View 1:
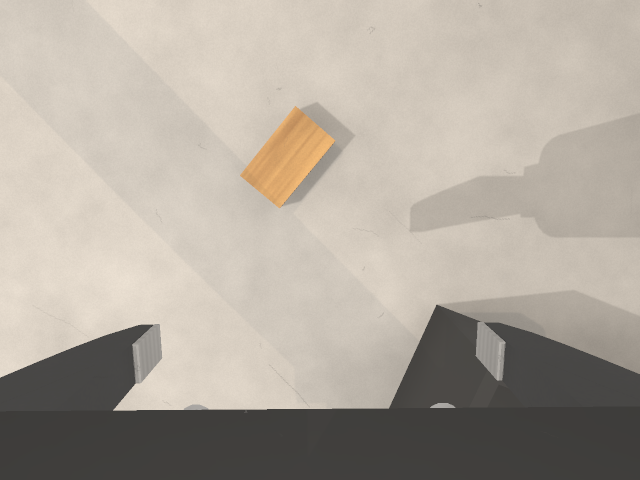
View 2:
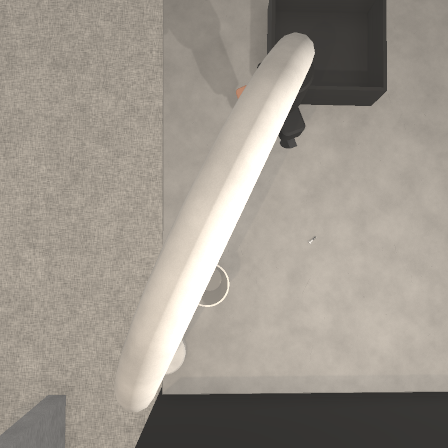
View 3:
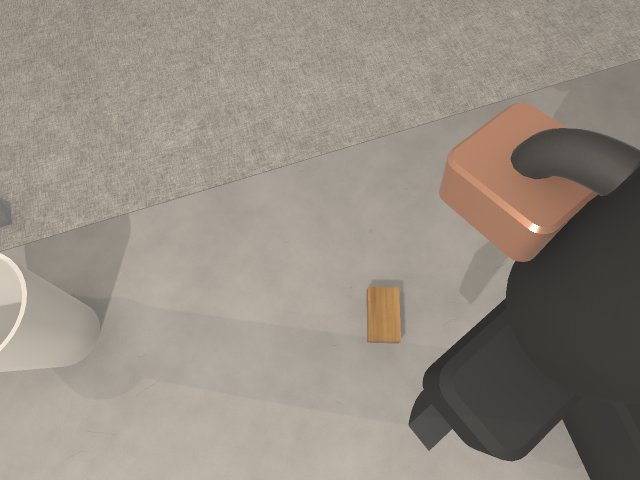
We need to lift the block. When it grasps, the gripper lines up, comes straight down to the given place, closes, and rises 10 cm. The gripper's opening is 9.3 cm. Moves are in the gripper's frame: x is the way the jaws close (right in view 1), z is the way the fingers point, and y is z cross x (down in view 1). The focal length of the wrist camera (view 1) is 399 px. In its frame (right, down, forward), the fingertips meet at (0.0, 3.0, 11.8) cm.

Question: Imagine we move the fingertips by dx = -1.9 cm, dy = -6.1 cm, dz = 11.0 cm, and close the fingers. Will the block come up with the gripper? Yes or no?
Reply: Yes

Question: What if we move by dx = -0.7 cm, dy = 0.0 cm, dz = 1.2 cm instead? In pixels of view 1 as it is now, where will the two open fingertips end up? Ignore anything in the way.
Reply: (154, 326) and (441, 324)

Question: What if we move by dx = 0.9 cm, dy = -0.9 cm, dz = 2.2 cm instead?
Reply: (211, 290) and (479, 288)

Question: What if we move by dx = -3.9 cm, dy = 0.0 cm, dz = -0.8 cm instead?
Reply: (8, 353) and (346, 351)
